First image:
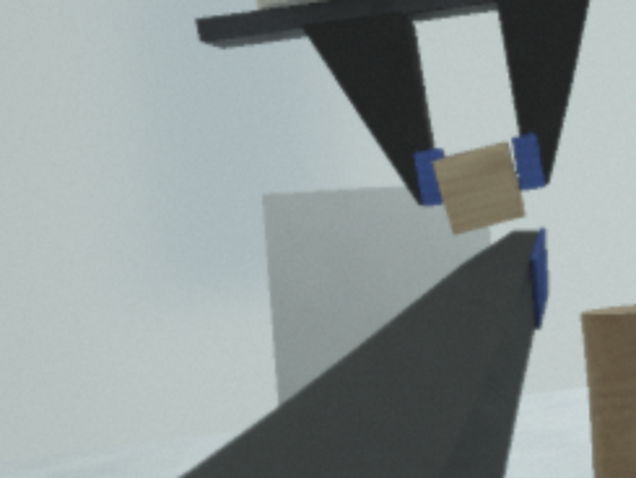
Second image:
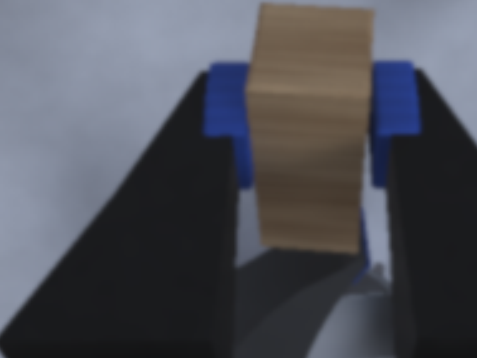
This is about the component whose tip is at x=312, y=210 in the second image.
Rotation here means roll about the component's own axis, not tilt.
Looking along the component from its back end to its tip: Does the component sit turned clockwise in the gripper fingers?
yes
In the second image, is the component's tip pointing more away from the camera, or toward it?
away
